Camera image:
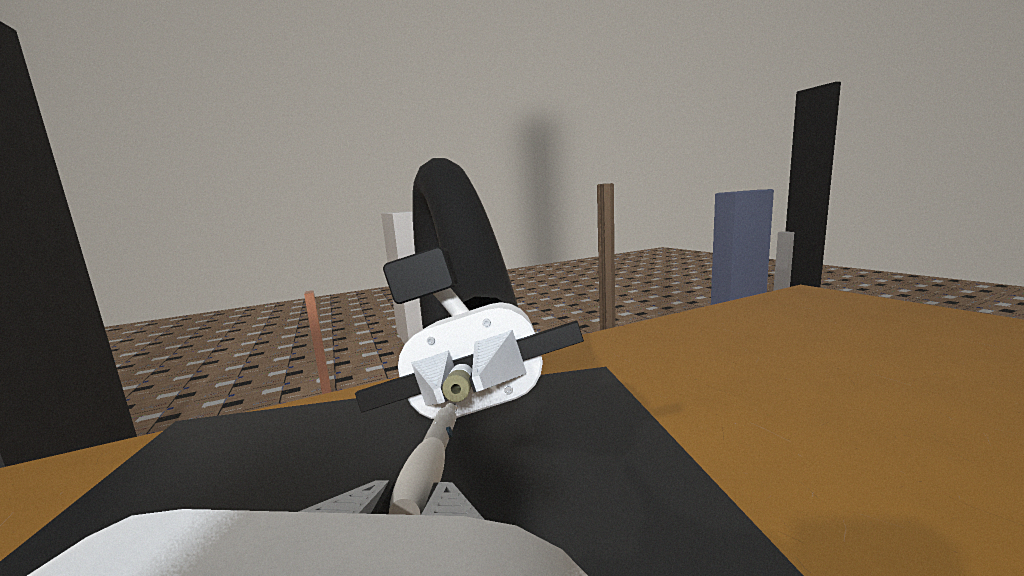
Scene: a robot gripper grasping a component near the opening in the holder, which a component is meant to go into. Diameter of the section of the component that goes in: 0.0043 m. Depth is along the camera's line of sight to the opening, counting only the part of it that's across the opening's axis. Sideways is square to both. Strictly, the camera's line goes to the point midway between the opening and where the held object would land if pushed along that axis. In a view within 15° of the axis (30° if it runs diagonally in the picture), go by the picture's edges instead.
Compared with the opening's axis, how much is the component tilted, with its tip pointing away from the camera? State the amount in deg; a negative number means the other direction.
-1

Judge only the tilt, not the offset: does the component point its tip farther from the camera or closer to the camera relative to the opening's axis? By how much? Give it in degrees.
1° closer

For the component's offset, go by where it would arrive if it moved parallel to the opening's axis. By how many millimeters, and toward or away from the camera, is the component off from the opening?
3.5 mm away from the camera.

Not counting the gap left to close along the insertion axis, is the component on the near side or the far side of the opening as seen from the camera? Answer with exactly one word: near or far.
far

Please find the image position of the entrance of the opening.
(455,389)

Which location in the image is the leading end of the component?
(450,407)

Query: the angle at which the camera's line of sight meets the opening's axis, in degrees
18

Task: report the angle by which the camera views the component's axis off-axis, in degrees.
22

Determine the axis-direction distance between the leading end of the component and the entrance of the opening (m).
0.0136

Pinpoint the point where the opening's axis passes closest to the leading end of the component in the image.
(451,398)

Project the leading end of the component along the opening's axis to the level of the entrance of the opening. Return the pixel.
(455,397)
